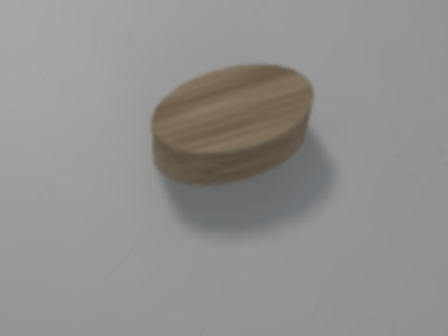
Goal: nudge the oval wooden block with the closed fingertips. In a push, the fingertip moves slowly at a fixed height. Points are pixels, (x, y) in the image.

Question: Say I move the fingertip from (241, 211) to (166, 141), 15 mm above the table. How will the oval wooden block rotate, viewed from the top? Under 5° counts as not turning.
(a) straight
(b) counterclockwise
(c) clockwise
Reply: c
